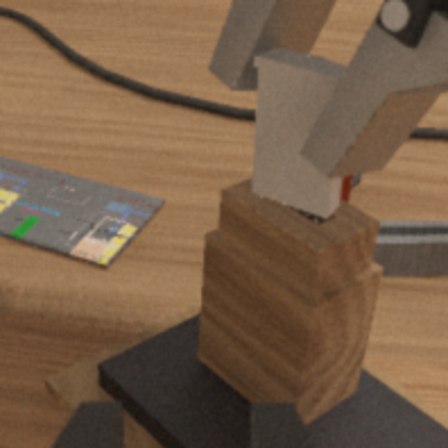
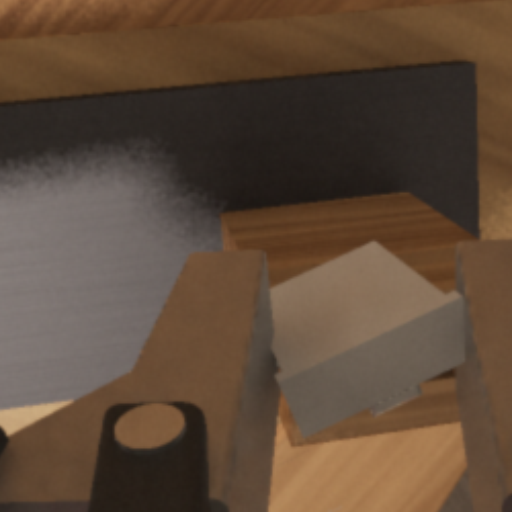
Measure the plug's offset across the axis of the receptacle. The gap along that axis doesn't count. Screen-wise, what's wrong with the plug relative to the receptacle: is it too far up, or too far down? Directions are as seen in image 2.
It's too far up on the screen.

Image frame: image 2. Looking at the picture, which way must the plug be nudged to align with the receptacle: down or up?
Down

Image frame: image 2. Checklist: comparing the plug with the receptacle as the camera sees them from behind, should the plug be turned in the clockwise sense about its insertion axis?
Yes

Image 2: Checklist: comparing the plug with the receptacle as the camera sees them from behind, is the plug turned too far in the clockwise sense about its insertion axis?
No

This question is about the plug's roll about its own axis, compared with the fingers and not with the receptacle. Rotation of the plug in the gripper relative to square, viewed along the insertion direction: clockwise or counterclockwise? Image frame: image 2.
Counterclockwise

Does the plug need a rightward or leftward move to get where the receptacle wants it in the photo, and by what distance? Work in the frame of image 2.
Rightward, 13 mm

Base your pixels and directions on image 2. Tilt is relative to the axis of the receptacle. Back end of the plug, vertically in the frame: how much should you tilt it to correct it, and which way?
3.1°, down

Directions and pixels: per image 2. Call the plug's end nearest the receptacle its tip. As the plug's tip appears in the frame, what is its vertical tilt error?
Tip tilted down
